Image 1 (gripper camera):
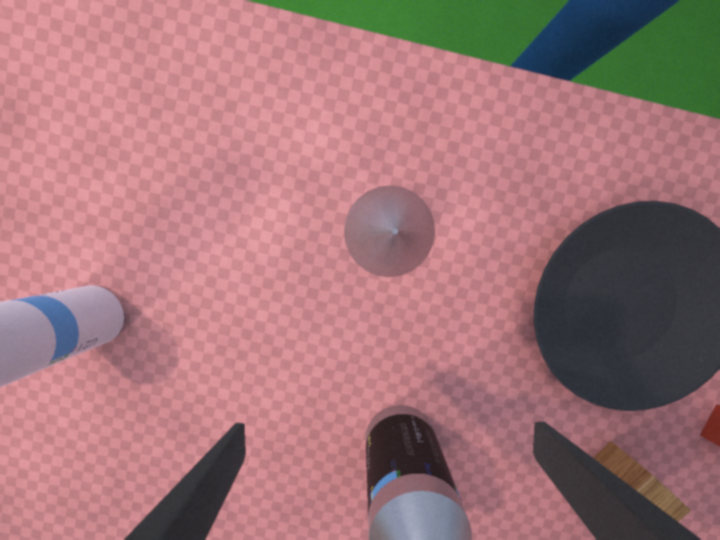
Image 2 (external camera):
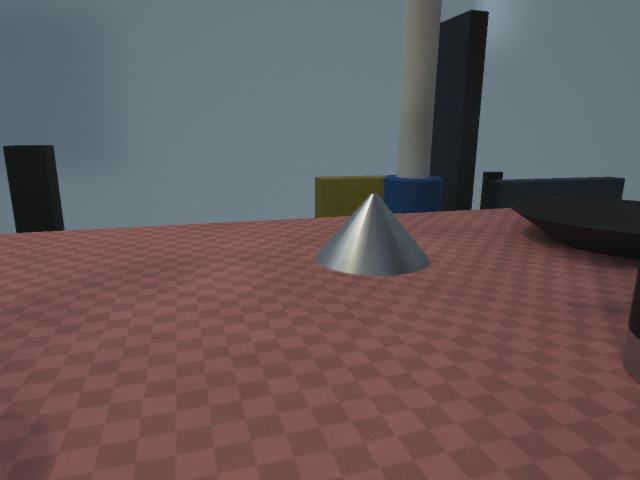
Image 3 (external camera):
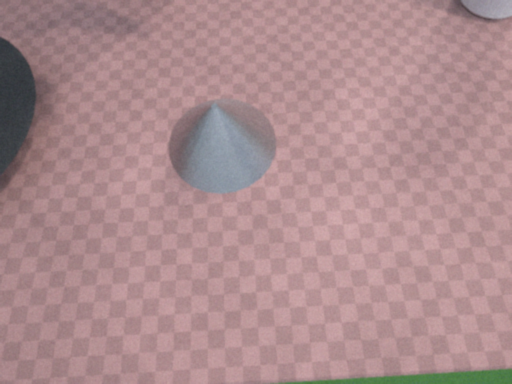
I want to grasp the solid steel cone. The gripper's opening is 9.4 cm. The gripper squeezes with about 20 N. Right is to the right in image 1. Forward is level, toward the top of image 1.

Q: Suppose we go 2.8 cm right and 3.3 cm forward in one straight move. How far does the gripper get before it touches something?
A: All the way
